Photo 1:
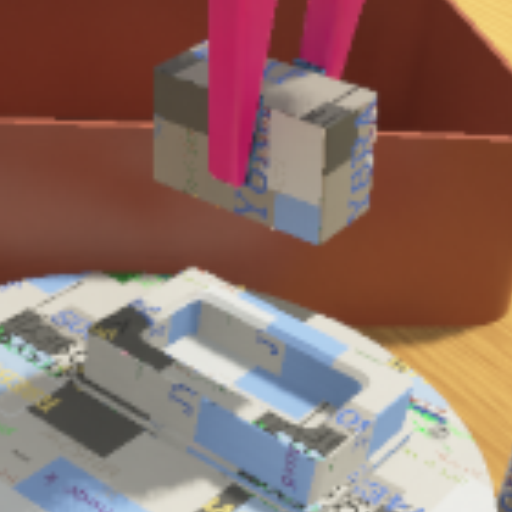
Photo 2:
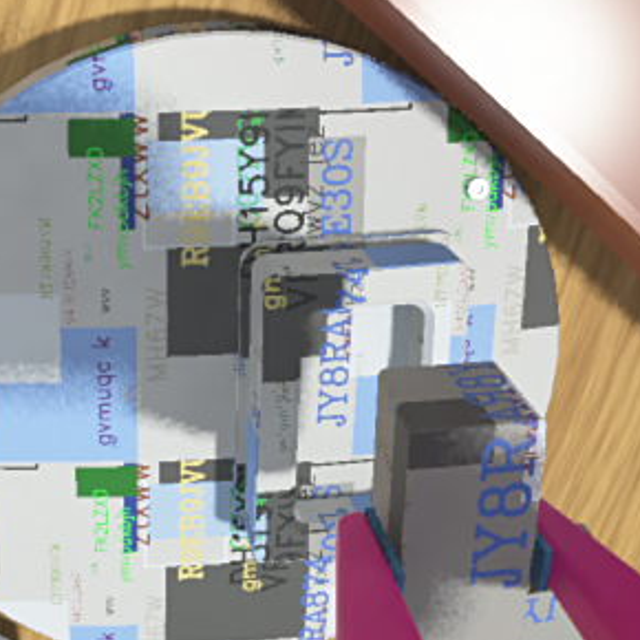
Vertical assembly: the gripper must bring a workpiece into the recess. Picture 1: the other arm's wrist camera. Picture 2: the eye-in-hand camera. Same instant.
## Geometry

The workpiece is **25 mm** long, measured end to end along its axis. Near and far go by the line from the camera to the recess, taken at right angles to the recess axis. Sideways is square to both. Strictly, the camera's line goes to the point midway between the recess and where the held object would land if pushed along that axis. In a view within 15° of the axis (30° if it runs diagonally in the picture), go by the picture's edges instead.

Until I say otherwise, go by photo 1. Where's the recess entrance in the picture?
(251, 355)

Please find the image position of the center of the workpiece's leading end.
(260, 194)

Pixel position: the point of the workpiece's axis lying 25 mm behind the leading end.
(264, 80)

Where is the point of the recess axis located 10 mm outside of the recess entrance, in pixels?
(258, 316)

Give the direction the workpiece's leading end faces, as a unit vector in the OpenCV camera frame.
[-0.02, 0.86, 0.51]

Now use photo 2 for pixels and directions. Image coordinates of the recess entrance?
(360, 422)

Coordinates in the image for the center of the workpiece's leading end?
(430, 485)

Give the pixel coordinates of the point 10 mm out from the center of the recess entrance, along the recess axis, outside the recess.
(374, 446)

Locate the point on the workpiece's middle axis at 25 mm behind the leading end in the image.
(467, 561)

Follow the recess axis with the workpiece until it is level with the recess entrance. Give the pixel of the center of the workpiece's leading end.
(375, 392)

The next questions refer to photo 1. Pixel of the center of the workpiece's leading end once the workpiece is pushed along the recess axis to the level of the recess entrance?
(235, 339)

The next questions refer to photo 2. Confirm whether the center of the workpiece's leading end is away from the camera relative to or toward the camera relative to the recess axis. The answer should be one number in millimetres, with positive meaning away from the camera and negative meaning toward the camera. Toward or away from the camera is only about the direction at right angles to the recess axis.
-4.1

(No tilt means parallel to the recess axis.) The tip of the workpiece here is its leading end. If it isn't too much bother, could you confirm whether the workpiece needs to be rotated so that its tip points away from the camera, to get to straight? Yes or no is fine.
No

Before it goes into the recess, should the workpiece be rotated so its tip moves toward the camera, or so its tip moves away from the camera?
It should be rotated so its tip moves toward the camera.

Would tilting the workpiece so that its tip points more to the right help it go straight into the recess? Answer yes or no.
no

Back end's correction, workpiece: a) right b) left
a

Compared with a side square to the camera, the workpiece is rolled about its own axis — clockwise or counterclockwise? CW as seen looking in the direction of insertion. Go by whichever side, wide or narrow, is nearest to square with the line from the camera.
clockwise

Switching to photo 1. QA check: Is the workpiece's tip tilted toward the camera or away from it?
The tip is tilted 2° away from the camera.
